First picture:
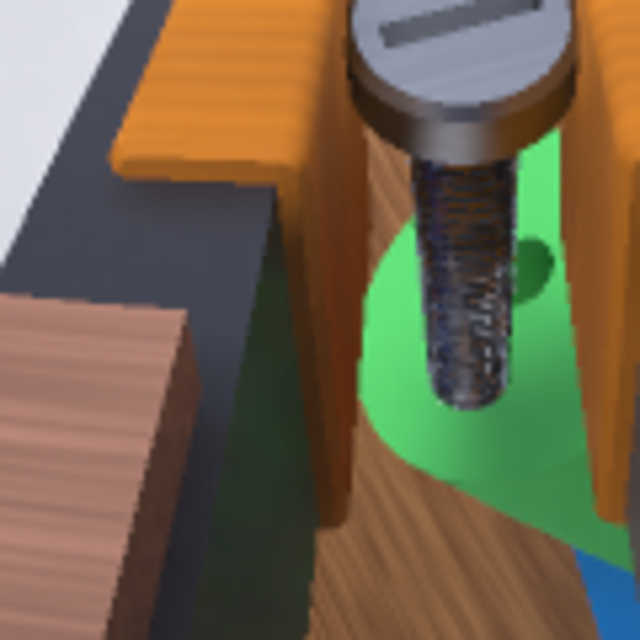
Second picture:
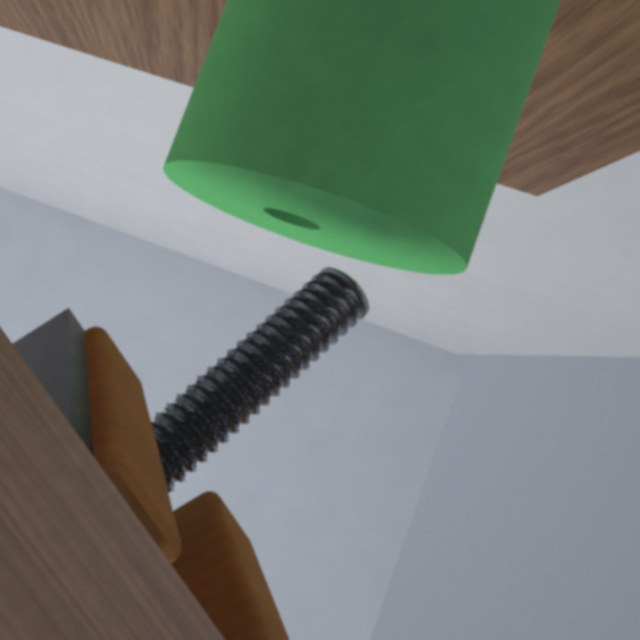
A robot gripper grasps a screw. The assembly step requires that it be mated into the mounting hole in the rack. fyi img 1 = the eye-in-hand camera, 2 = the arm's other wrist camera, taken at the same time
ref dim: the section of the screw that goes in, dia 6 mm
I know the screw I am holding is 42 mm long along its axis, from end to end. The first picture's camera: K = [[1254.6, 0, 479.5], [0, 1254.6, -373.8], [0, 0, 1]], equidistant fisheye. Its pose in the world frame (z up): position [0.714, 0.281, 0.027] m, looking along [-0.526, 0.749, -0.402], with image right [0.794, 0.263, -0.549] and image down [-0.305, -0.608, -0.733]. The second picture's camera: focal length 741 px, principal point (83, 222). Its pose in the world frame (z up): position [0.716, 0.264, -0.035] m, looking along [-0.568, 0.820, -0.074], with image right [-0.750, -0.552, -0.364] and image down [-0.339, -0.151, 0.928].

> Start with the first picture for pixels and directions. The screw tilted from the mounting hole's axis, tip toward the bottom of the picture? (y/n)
Yes
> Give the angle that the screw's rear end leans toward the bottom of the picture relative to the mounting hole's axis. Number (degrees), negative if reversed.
-21
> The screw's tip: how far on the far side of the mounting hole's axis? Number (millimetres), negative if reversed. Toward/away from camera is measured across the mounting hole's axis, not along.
-9.1
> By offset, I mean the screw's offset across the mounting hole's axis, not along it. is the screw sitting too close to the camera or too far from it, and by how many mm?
too close to the camera, 9.1 mm
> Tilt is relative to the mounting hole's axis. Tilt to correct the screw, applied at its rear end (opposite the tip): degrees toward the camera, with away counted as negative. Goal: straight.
-27°
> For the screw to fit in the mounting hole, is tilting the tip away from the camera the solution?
No
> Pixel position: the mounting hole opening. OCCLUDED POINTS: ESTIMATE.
(519, 272)
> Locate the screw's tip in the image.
(468, 377)
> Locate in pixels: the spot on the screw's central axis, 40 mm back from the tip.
(462, 49)
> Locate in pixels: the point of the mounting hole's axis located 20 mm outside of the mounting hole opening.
(372, 152)
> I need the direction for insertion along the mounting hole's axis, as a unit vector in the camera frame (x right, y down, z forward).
[0.55, 0.73, 0.40]
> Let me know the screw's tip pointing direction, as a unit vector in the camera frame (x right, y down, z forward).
[0.00, 0.85, 0.53]
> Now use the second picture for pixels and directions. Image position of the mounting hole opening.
(291, 218)
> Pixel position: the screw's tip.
(345, 290)
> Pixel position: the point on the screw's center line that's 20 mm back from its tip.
(192, 426)
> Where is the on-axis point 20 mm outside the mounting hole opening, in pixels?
(229, 386)
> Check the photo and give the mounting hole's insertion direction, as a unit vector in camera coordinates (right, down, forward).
[0.36, -0.93, 0.07]
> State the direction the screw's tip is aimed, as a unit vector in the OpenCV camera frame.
[0.77, -0.58, 0.27]
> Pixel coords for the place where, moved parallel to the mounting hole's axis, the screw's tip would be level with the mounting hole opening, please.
(369, 224)
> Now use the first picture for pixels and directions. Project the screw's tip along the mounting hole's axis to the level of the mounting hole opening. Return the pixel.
(518, 409)
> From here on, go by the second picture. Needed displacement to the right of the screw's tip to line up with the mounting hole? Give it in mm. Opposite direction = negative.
-7.4
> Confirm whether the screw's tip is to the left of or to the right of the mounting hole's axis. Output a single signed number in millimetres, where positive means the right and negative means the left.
+7.4
